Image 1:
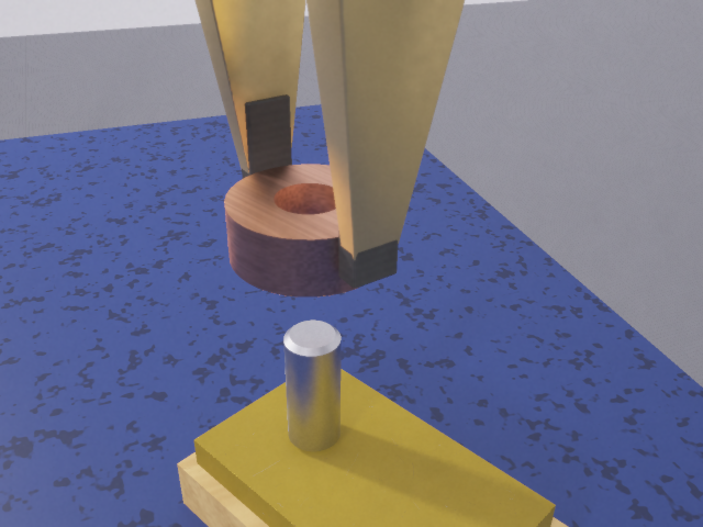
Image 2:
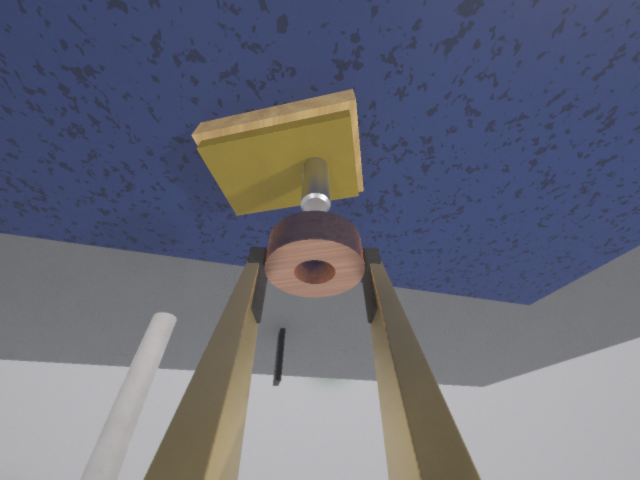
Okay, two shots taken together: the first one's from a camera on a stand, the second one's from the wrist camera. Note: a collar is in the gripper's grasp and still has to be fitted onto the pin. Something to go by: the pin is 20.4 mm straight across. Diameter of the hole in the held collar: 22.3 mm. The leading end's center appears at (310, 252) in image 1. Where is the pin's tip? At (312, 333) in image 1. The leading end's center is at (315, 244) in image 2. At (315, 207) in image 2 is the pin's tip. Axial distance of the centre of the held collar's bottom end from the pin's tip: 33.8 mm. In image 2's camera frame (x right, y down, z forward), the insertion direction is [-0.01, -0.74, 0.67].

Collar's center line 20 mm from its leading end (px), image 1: (309, 198)
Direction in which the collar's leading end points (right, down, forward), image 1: [-0.02, 0.85, 0.53]
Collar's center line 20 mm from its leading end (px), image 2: (314, 272)
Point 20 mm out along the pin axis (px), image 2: (315, 228)
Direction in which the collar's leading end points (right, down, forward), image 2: [-0.01, -0.74, 0.67]
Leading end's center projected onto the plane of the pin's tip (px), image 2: (315, 206)
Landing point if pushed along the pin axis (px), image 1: (312, 334)
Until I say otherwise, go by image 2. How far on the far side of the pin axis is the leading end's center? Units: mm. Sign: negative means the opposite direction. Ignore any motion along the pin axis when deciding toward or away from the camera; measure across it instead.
-0.3
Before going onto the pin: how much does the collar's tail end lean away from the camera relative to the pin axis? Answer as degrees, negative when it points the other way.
0.1
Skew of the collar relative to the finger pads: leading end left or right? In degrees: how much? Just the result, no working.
0.0 degrees
